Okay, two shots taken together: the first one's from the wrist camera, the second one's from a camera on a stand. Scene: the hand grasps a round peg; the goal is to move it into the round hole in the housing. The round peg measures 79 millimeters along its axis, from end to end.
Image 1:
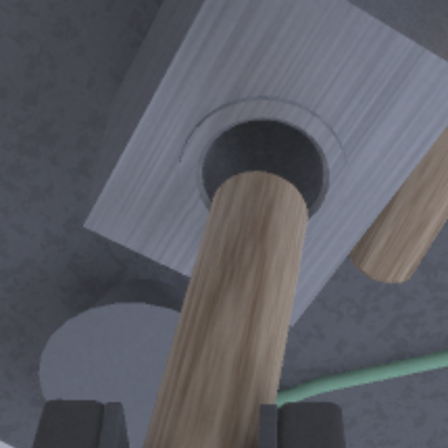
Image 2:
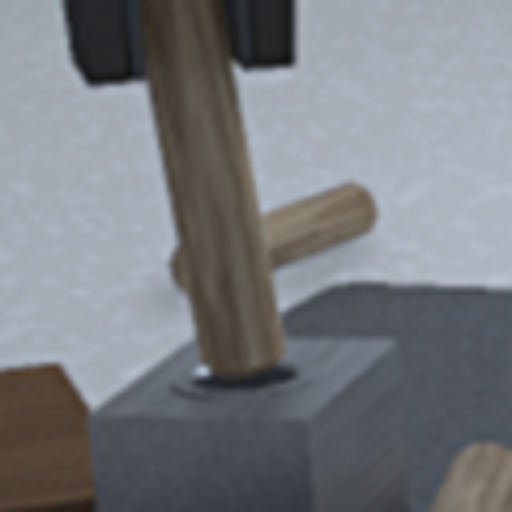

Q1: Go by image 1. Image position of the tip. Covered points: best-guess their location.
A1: (260, 208)
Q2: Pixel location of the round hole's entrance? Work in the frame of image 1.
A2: (262, 179)
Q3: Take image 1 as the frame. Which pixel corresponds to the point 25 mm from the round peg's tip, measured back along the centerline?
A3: (238, 304)
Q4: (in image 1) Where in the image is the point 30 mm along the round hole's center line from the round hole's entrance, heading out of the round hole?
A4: (257, 293)
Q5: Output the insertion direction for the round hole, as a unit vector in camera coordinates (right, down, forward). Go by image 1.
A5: [0.04, -0.74, 0.67]
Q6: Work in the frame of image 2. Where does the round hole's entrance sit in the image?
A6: (243, 375)
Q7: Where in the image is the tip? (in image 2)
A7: (245, 366)
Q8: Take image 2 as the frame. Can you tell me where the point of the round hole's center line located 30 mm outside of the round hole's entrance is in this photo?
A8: (230, 213)
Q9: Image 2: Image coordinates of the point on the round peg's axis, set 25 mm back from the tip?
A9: (220, 233)
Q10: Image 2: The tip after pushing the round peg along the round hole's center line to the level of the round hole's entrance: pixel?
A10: (246, 380)
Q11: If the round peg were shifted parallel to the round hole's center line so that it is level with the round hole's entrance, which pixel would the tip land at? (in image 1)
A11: (261, 199)
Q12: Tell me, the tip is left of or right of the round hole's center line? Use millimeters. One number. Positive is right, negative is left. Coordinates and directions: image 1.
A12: -0.1
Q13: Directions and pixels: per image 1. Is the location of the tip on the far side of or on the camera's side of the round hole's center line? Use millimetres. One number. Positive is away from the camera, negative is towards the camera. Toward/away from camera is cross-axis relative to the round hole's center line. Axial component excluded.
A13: +3.8
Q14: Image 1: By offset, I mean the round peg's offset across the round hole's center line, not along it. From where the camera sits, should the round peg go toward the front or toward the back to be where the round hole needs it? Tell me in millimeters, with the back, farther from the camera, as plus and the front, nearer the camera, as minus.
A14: -3.8 mm
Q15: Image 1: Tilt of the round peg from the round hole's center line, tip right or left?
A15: Right
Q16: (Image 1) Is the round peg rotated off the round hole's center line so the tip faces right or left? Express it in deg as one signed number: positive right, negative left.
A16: +6
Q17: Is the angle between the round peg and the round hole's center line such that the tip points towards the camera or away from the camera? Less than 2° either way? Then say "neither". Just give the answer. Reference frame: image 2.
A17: neither
